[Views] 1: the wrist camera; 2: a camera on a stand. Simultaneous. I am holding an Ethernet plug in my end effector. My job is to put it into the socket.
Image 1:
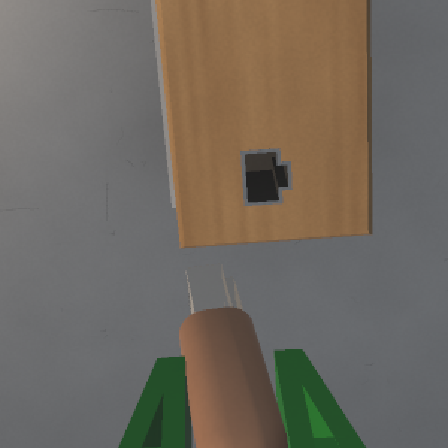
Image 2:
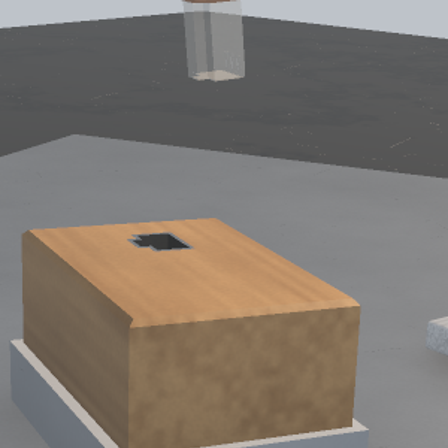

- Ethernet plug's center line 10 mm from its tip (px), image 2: [215, 24]
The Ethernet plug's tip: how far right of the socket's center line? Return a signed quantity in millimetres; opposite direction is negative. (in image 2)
10.3
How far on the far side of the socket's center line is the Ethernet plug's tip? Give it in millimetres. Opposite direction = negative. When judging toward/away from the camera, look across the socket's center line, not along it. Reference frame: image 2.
11.3
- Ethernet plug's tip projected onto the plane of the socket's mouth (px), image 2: [213, 229]
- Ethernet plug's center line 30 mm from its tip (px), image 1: [231, 402]
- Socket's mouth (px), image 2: [162, 241]
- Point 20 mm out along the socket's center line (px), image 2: [164, 141]
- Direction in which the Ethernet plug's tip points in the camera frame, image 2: [0.05, 0.92, 0.39]
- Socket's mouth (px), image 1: [261, 177]
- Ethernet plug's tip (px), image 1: [205, 291]
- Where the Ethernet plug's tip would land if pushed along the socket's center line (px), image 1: [201, 208]
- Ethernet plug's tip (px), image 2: [218, 75]
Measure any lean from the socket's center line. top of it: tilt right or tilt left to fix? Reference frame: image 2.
right
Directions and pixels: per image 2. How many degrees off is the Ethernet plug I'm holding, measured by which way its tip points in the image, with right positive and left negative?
6°
